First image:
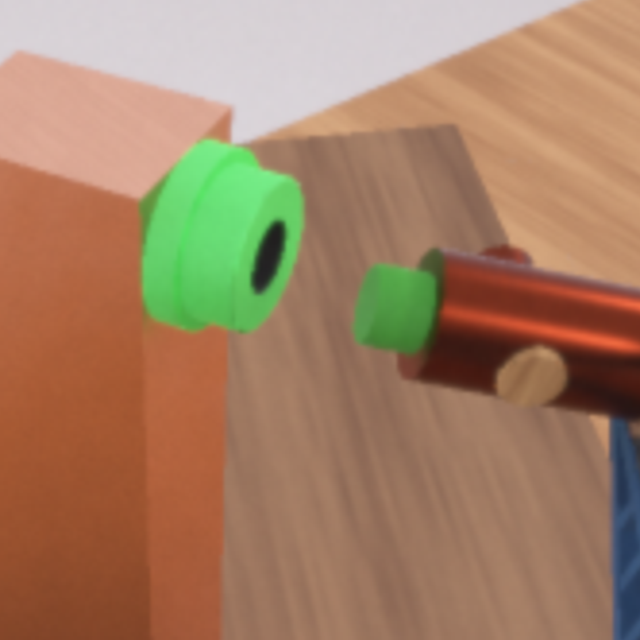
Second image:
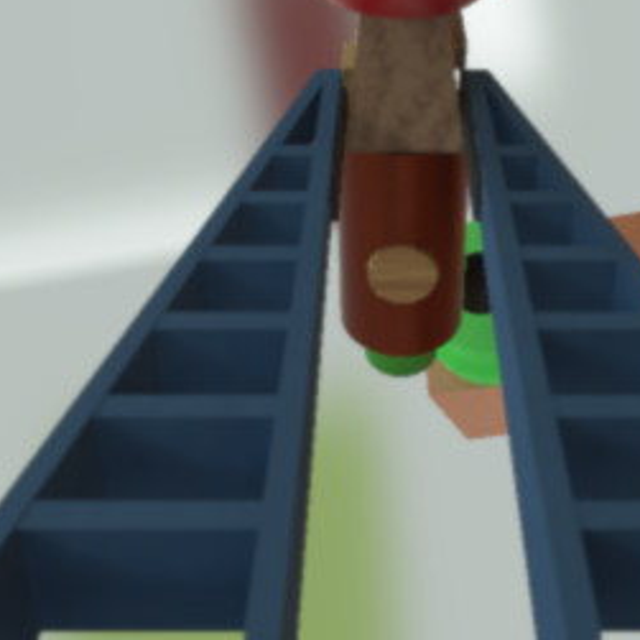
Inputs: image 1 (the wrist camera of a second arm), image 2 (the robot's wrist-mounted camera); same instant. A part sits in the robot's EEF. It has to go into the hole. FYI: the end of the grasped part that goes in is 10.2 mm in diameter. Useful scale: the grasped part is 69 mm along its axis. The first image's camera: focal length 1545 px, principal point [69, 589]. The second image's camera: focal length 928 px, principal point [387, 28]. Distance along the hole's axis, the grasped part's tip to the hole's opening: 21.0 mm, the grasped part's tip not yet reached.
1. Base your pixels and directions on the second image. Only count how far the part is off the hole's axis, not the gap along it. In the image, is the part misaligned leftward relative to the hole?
Yes
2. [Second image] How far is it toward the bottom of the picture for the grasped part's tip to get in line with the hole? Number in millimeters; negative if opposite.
-16.2
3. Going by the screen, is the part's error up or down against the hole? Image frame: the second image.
The error is down on the screen.
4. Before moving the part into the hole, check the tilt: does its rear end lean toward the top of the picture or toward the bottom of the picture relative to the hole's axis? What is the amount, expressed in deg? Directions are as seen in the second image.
30 degrees up
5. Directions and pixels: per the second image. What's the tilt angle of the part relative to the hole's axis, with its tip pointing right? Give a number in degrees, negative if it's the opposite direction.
-13
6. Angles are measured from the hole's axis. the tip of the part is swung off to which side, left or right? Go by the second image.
left
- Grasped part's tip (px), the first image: [366, 303]
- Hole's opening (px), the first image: [269, 257]
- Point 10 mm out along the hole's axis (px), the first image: [334, 277]
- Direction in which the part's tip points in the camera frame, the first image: [-0.98, -0.16, -0.12]
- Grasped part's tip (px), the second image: [400, 350]
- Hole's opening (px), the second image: [481, 282]
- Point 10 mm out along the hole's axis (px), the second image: [470, 260]
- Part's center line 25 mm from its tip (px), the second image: [402, 201]
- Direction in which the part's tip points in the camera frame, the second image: [0.00, 0.90, 0.43]
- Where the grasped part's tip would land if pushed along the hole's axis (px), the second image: [433, 388]
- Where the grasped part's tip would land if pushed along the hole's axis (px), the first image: [216, 257]
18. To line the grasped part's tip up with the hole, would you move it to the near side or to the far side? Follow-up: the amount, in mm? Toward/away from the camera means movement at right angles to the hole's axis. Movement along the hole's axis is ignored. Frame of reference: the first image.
18.3 mm to the far side
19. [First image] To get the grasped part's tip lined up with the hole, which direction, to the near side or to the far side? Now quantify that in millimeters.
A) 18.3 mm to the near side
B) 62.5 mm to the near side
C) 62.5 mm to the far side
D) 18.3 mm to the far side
D
